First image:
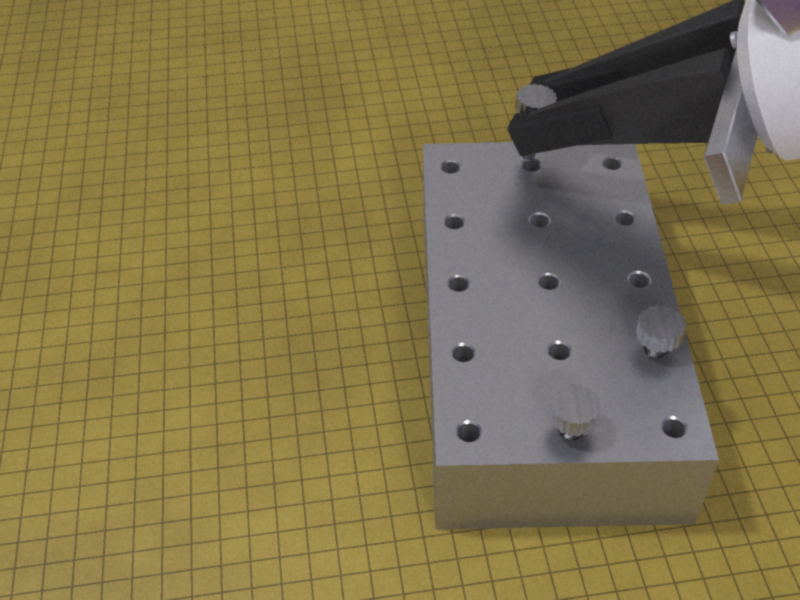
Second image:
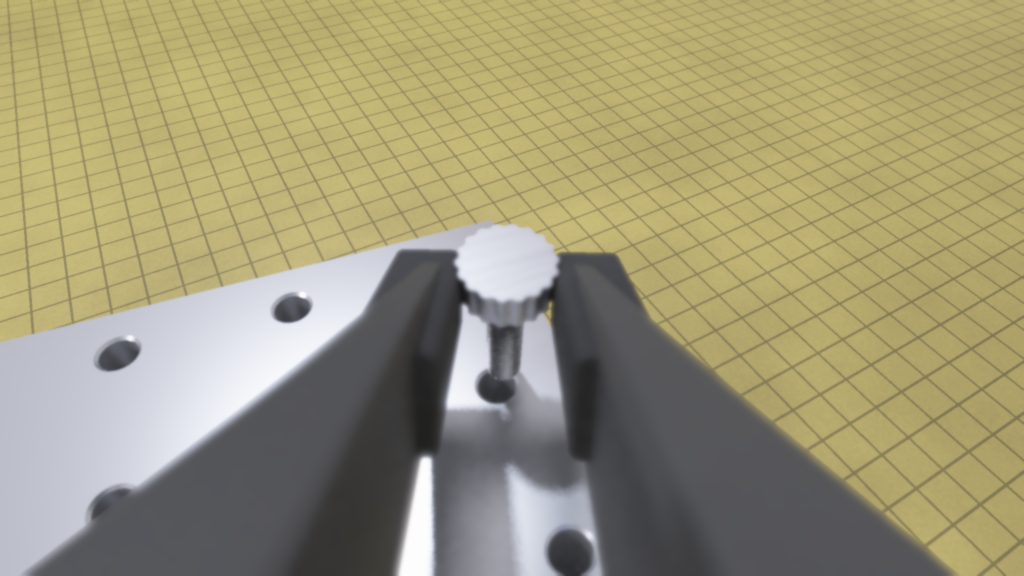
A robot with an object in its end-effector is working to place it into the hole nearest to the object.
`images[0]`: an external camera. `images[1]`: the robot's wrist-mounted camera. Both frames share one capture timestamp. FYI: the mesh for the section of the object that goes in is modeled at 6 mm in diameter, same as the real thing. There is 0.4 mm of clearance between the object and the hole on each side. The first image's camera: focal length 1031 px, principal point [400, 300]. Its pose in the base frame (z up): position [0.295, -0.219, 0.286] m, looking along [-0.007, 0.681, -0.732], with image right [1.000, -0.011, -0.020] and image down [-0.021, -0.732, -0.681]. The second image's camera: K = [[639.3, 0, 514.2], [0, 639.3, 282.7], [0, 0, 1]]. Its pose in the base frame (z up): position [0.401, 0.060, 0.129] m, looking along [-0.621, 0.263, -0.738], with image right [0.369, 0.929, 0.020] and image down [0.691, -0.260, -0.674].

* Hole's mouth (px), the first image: [531, 164]
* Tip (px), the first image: [527, 156]
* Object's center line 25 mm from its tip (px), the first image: [535, 102]
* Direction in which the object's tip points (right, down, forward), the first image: [-0.03, 0.67, 0.74]
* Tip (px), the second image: [503, 366]
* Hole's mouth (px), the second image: [497, 384]
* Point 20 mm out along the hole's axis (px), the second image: [497, 310]
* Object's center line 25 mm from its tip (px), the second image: [506, 272]
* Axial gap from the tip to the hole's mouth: 2.5 mm
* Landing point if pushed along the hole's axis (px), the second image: [503, 374]
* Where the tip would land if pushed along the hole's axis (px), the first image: [526, 161]
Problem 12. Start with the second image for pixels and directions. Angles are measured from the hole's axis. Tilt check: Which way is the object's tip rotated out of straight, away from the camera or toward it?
The tip is rotated 3° away from the camera.
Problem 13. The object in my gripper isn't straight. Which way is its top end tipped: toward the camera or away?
Toward the camera.
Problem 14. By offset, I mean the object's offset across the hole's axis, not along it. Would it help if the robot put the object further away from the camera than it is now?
No
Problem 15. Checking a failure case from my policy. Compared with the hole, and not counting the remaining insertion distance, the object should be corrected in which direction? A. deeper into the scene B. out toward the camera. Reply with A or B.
B
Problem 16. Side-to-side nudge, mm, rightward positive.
-1.1 mm
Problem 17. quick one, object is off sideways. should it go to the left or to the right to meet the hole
to the left
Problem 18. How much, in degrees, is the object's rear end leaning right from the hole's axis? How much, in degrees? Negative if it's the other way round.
1
